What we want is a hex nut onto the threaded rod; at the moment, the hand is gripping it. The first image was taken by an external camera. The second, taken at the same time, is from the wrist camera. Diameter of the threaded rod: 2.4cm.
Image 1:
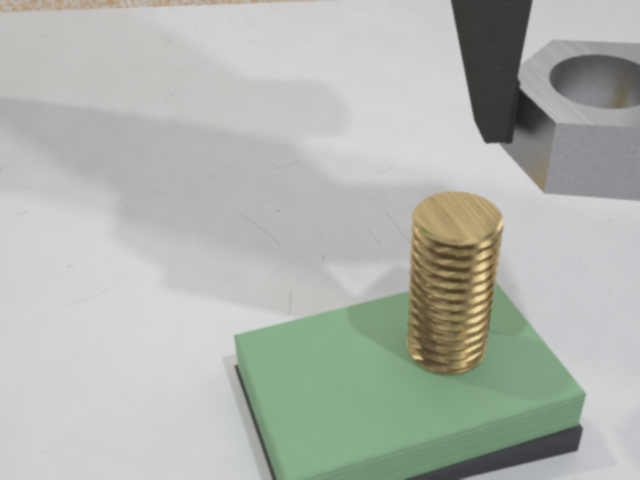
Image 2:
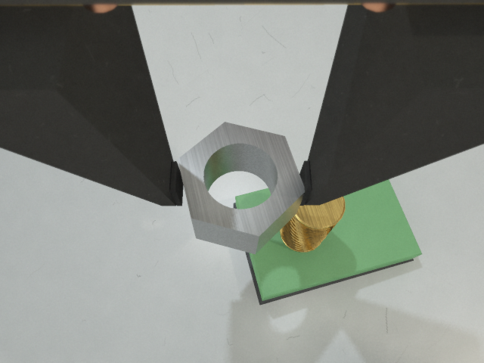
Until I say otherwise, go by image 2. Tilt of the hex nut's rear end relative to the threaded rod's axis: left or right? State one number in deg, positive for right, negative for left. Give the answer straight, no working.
0
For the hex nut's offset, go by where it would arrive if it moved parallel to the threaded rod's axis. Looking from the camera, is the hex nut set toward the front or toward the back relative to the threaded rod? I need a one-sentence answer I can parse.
It is set toward the front.
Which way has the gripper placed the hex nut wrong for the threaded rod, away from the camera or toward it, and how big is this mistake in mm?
Toward the camera, 13.7 mm.
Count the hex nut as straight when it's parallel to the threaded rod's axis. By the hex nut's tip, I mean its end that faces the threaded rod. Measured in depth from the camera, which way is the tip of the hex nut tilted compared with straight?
Toward the camera
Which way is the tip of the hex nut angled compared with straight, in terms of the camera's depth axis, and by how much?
Toward the camera, 5°
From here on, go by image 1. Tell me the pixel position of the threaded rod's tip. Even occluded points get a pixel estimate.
[458, 214]
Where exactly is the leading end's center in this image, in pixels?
[587, 150]
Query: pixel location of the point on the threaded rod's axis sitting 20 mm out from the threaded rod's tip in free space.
[464, 147]
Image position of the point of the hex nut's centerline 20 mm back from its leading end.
[602, 81]
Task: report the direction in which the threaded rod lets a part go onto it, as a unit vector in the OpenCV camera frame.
[0.04, 0.80, 0.60]
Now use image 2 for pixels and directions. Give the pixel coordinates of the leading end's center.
[239, 199]
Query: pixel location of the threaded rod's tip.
[317, 201]
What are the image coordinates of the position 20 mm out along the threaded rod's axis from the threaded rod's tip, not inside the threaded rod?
[327, 184]
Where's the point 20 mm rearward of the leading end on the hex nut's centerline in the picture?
[240, 175]
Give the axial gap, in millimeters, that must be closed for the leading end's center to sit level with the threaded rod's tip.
14.4 mm
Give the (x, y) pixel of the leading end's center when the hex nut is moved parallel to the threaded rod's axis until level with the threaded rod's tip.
[239, 211]
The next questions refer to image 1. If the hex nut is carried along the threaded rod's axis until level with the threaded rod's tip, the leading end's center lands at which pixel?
[578, 197]
